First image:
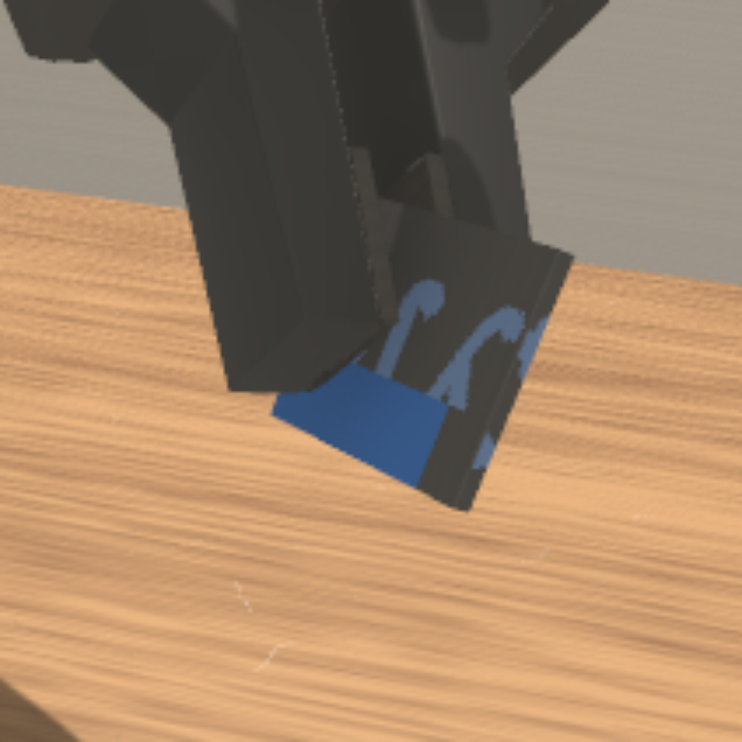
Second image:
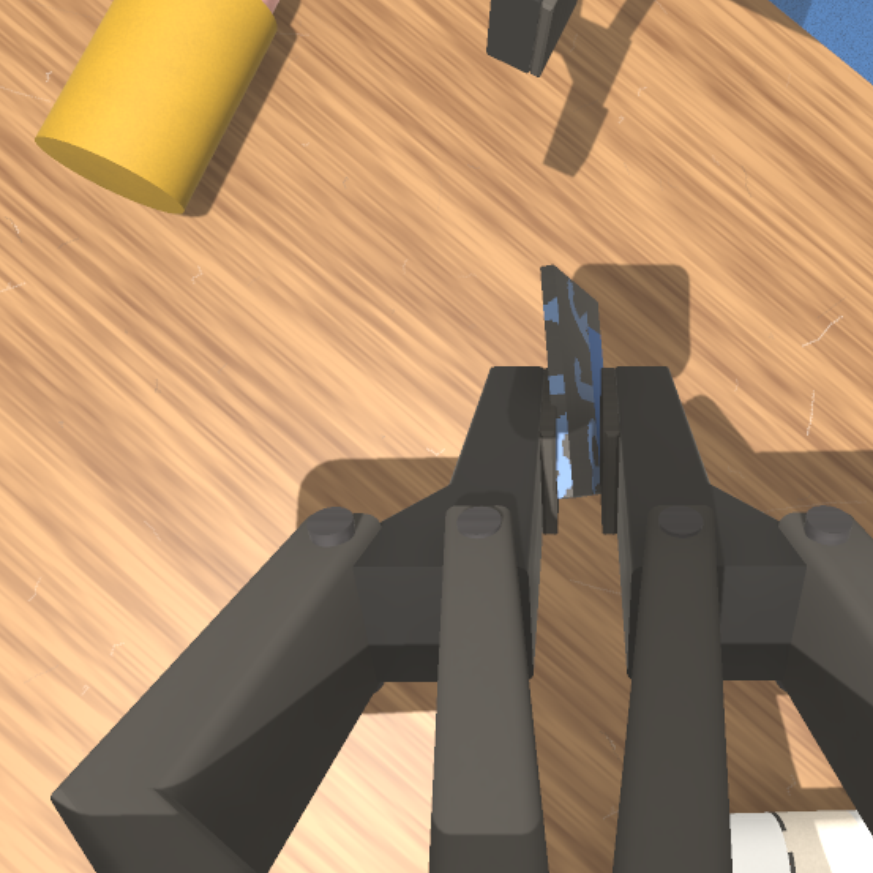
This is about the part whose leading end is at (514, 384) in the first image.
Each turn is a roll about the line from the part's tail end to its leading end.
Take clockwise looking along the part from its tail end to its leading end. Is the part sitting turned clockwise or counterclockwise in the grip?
Counterclockwise
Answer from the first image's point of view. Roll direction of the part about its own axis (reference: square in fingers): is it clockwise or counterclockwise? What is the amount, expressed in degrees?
Clockwise, 15.7°
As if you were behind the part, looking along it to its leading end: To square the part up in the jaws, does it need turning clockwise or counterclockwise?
Clockwise
